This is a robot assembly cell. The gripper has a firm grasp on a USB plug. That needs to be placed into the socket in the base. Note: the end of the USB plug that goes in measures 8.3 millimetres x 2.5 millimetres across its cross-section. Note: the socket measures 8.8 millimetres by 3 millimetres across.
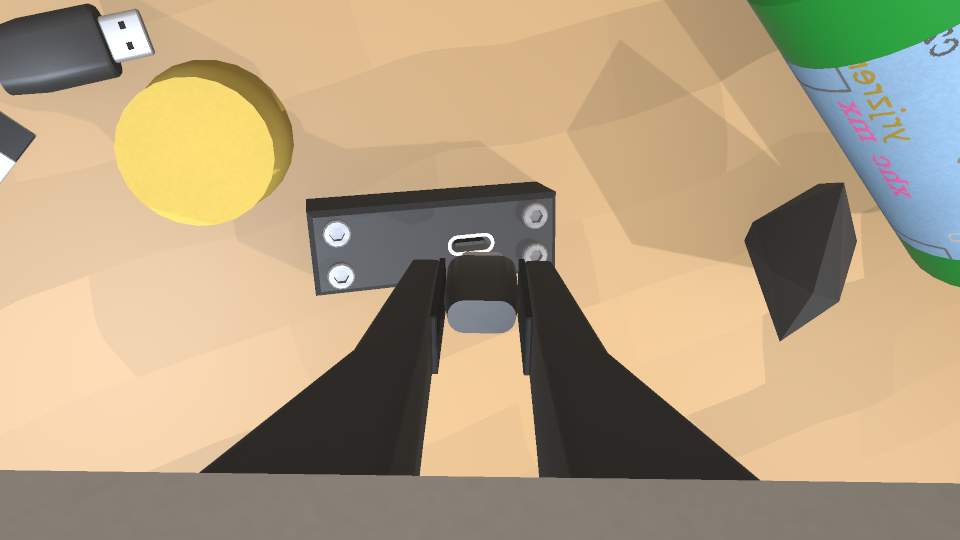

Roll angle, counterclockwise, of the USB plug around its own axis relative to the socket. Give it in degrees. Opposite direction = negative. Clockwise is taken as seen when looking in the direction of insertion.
-1

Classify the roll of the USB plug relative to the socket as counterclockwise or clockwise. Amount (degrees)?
Clockwise, 1°

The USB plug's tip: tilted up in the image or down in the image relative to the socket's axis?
Up

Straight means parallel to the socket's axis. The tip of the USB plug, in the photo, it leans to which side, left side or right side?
right

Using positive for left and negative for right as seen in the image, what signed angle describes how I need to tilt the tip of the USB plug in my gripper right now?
15°

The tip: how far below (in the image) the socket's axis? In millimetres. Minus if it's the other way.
0
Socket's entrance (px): (471, 244)
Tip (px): (481, 257)
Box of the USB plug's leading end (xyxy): [461, 251, 502, 262]
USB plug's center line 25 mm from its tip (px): (481, 315)
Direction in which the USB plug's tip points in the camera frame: [0.00, -0.40, 0.92]
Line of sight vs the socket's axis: 21°
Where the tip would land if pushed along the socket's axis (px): (471, 245)
